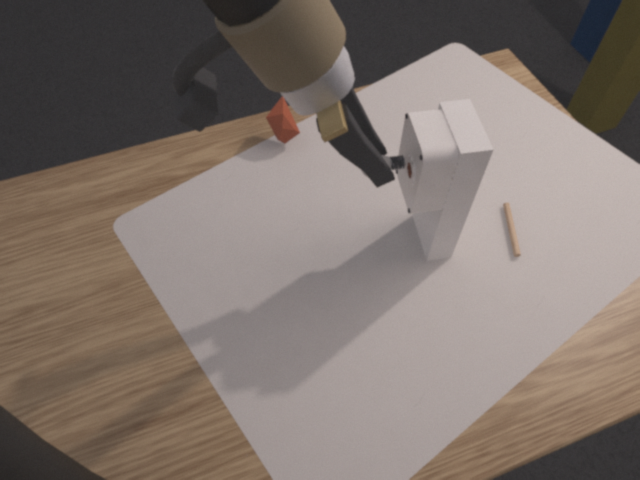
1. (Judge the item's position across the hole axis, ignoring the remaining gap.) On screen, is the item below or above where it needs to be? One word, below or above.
above
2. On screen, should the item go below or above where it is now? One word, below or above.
below
